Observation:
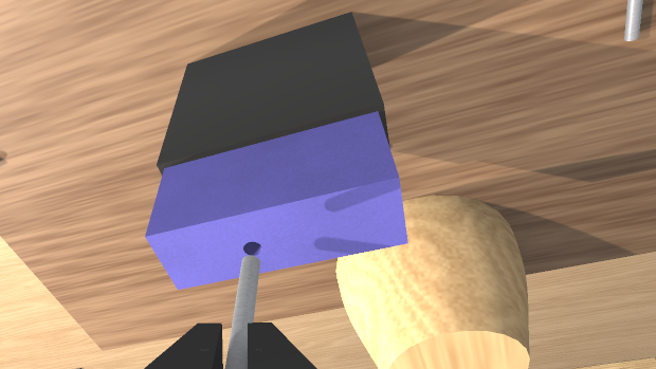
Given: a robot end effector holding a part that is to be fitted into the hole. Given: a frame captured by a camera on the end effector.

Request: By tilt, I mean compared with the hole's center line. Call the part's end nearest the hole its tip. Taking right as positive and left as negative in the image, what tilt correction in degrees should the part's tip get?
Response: -4°
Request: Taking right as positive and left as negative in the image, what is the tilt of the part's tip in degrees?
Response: 4°
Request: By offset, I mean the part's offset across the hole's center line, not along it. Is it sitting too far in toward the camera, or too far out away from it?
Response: Too far in toward the camera
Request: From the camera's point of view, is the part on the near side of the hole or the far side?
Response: The near side.
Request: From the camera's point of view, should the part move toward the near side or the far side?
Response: Toward the far side.
